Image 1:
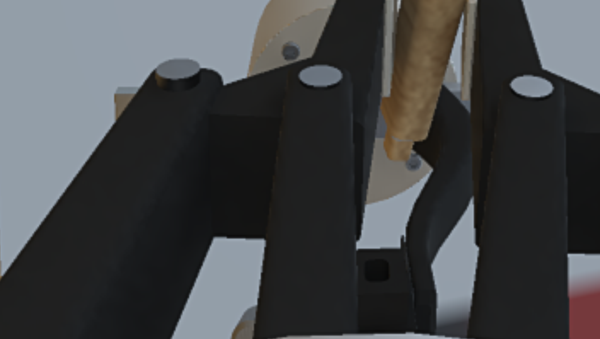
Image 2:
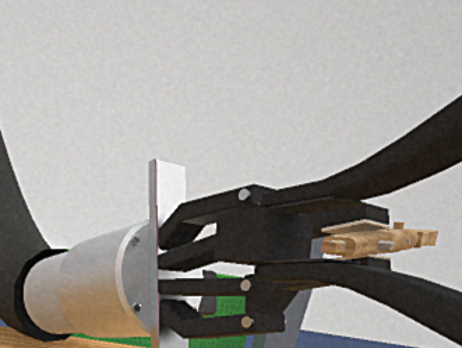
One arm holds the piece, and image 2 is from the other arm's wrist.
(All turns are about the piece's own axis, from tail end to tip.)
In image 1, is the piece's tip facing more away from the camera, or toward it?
Away

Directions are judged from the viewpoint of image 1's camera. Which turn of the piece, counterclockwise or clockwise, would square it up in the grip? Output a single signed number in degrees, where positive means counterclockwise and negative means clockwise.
-16.5

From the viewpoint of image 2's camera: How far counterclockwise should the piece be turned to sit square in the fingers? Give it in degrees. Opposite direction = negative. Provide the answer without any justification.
16.5
